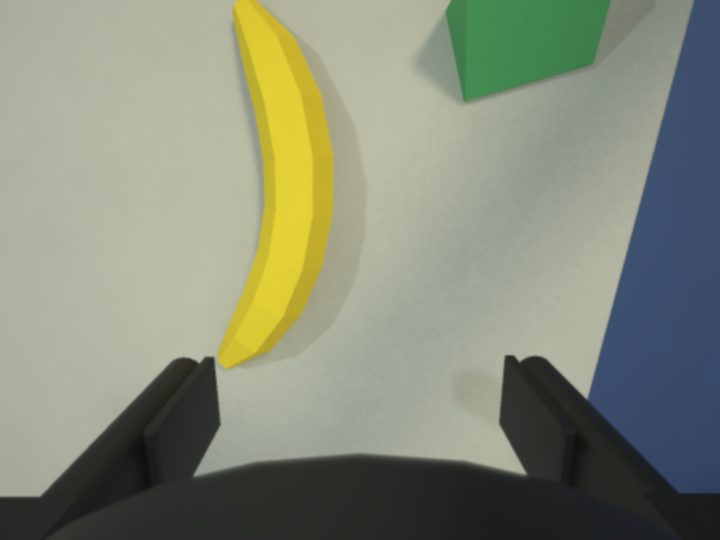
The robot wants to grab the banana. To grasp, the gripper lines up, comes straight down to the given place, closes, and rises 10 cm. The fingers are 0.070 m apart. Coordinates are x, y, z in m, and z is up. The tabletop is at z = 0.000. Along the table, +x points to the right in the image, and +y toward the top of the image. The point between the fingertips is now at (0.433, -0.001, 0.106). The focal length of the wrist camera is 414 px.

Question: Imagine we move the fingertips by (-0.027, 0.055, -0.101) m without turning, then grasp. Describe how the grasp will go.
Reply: It's held firmly, and lifts cleanly.

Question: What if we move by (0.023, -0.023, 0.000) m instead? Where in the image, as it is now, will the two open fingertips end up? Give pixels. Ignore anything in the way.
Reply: (315, 470) and (583, 469)

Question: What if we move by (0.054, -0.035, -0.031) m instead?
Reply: (414, 437) and (619, 436)
